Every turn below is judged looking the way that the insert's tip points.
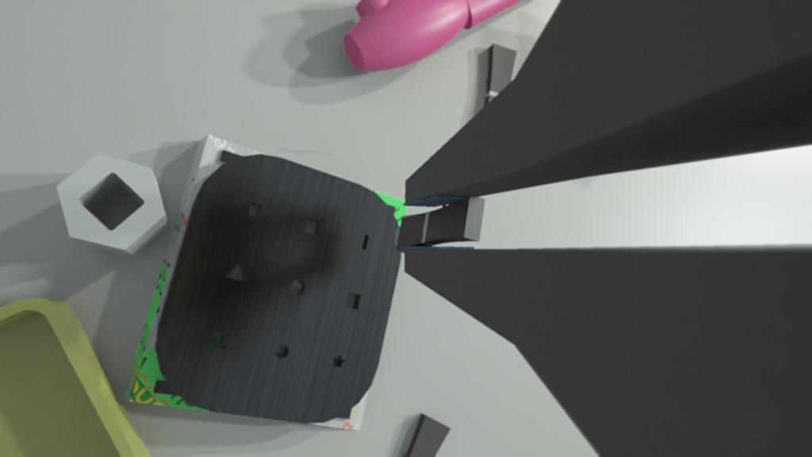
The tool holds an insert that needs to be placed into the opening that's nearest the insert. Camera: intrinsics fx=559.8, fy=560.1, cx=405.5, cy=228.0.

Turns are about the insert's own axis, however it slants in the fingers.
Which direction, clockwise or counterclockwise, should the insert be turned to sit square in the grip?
counterclockwise
